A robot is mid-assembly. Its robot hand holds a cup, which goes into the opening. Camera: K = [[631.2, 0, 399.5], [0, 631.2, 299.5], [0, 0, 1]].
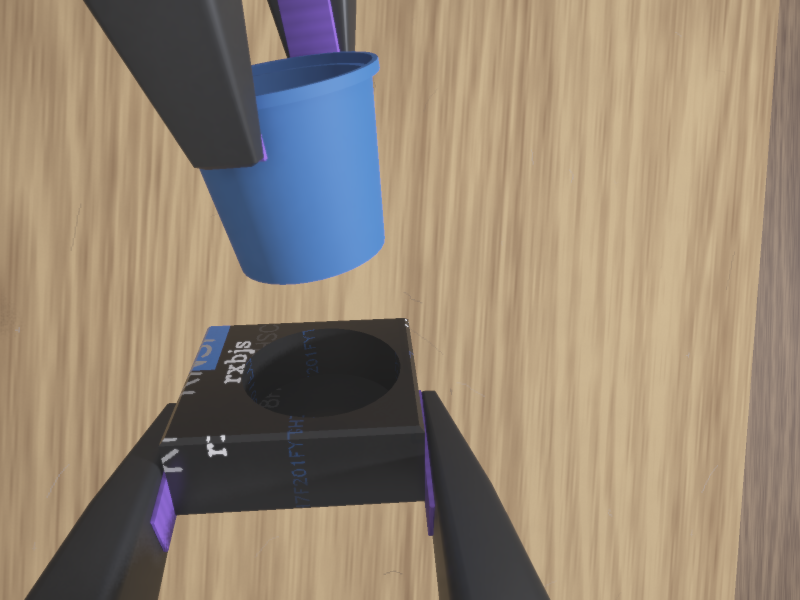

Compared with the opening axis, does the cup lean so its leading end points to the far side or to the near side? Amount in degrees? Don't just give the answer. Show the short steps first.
Leading end at (313, 249)
30 mm back along its center line: (278, 104)
If it were straight, that would be at (300, 101)
The difference has a component of 0.2 px to the near side
At about 0.98 px/mm, that's 0.2 / 0.98 = 0.2 mm
Its tail end leans asin(0.2 / 30) = 0° that way
Answer: 0°

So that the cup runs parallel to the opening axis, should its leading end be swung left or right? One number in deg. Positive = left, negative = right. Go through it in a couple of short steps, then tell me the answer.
Leading end at (313, 249)
30 mm back along its center line: (278, 104)
If it were straight, that would be at (300, 101)
The difference has a component of 22.6 px left
At about 5.42 px/mm, that's 22.6 / 5.42 = 4.2 mm
Its tail end leans asin(4.2 / 30) = 8° that way, so its leading end points right
Answer: 8

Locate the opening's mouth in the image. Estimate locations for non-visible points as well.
(322, 368)

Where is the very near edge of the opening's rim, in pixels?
(326, 416)

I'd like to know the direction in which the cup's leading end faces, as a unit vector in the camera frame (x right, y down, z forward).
[0.15, 0.86, 0.48]

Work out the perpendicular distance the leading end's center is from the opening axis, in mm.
1.2
